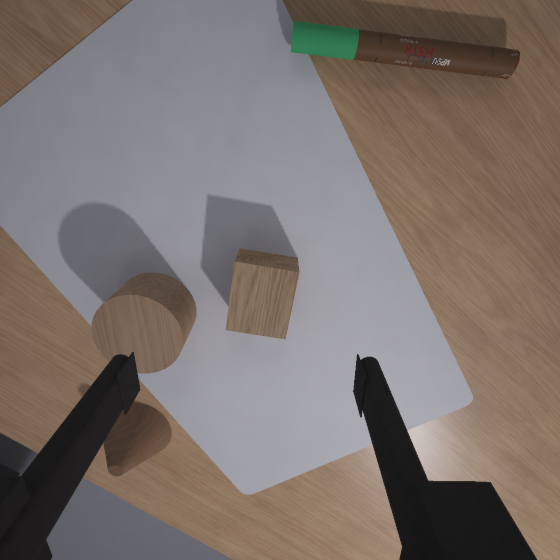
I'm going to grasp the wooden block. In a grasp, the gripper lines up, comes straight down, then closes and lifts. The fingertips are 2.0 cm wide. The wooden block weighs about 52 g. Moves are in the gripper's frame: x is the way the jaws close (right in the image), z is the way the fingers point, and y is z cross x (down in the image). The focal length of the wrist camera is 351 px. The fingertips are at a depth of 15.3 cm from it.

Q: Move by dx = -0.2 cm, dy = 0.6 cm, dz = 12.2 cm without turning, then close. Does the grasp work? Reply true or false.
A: true

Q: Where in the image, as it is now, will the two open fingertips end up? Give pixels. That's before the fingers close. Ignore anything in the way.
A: [197, 278] and [321, 279]

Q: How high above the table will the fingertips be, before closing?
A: 1.8 cm

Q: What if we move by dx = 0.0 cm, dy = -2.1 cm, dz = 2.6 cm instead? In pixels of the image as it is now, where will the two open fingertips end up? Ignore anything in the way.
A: [151, 302] and [348, 304]

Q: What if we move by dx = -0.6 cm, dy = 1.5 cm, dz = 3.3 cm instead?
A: [153, 357] and [329, 359]
